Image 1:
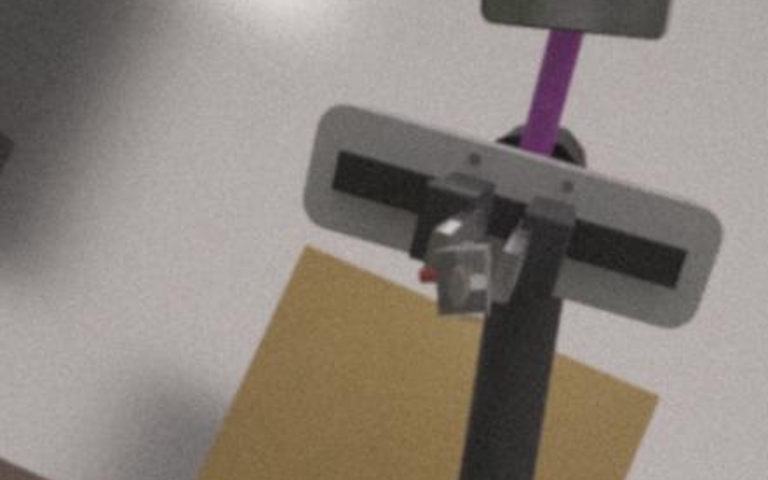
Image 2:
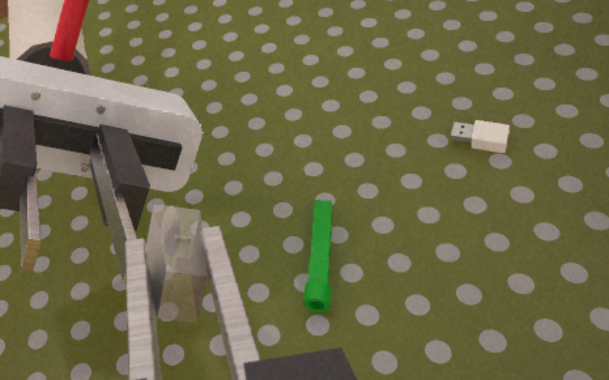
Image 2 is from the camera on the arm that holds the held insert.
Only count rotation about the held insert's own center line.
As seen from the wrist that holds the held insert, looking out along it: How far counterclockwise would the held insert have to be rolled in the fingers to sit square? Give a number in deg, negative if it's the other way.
+18.3
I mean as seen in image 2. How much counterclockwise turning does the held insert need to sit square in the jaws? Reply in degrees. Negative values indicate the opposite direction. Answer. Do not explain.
+18.3
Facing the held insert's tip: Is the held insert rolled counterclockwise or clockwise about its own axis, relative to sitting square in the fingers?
Counterclockwise
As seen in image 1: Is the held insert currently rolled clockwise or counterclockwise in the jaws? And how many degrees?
Counterclockwise, 18.3°
